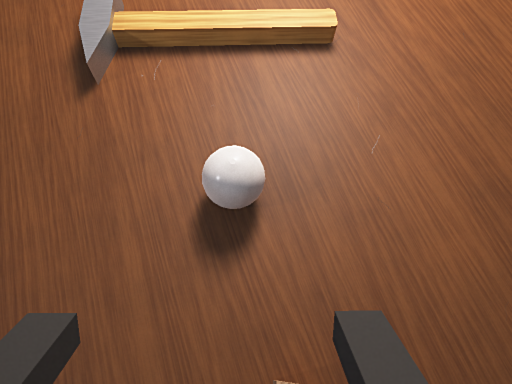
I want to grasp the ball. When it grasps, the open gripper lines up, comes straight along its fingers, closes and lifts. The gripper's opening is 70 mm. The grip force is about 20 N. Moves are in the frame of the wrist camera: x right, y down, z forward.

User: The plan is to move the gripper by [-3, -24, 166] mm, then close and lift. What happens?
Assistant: A finger catches its edge, and pushes it aside.
